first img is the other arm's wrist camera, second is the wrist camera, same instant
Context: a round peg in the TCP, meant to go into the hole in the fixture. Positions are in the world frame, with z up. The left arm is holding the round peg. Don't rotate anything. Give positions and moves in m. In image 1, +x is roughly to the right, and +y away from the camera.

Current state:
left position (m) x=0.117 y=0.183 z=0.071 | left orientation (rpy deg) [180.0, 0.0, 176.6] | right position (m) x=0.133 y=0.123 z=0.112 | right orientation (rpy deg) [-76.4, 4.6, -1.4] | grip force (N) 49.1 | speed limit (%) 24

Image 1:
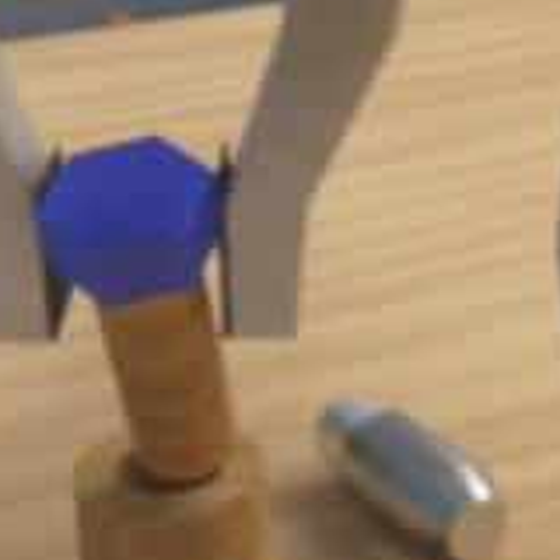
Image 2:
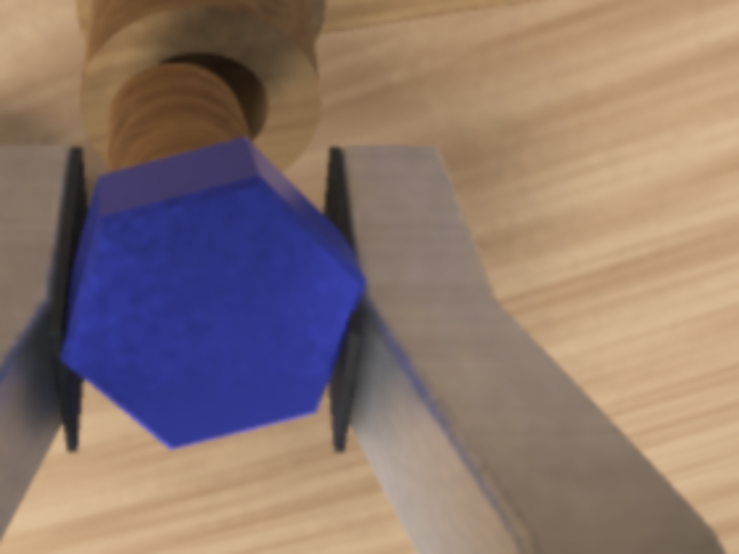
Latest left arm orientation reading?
[180.0, 0.0, 176.6]

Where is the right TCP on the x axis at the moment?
0.133

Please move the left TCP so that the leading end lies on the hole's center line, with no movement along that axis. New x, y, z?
x=0.114 y=0.184 z=0.071

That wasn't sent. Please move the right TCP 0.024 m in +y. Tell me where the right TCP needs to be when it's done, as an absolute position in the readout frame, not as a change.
x=0.133 y=0.147 z=0.112
